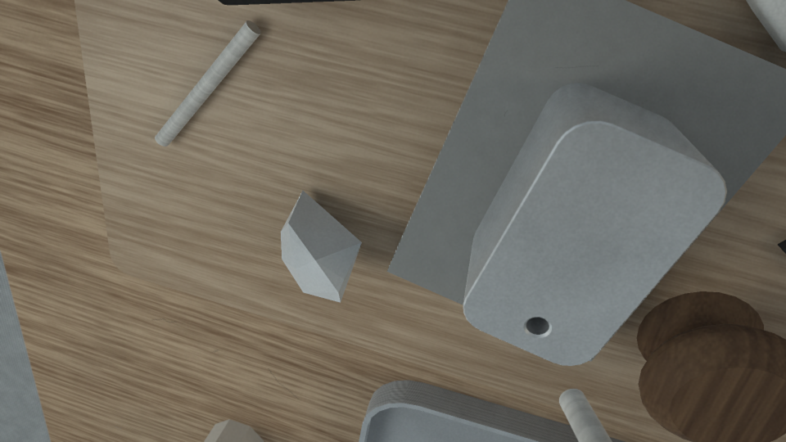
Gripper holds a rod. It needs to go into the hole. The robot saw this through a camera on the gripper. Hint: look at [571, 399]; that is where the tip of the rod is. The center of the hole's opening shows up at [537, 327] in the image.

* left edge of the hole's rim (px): [526, 327]
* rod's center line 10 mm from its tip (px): [590, 433]
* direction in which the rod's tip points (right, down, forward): [-0.01, -0.30, 0.95]
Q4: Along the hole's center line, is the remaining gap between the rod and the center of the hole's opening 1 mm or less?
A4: no
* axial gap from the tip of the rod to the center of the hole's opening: 22.5 mm
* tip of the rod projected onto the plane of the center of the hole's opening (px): [563, 330]
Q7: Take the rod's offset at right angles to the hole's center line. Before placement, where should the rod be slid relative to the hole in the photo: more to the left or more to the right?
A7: It should be slid more to the left.
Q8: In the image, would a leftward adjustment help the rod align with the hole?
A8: Yes
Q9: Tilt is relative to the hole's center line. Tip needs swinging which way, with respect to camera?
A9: Toward the camera.
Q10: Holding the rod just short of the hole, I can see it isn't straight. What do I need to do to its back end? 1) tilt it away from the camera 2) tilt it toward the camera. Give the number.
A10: 1
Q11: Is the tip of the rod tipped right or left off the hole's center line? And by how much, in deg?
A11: left, 15°
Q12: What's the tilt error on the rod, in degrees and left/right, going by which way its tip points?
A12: 15° left
